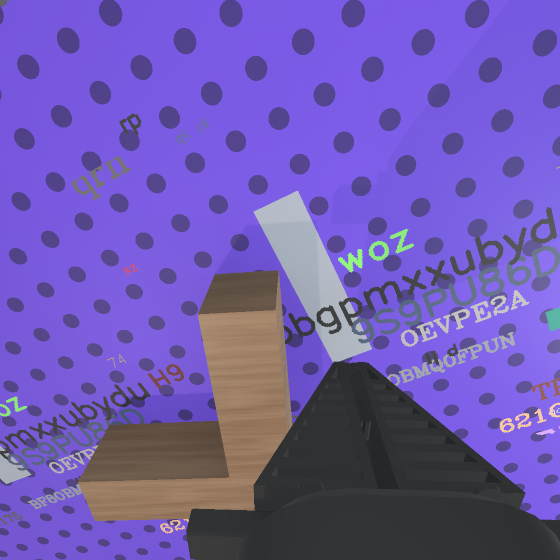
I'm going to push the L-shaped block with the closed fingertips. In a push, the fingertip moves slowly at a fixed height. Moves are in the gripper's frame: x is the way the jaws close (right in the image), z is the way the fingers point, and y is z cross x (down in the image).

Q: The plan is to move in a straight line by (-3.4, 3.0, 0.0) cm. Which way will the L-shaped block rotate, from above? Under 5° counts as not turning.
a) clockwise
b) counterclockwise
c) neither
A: c

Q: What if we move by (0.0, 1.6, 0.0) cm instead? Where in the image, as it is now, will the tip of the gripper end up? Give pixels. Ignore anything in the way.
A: (346, 404)

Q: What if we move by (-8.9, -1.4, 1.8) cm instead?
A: (116, 305)

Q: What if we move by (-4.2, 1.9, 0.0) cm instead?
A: (235, 407)
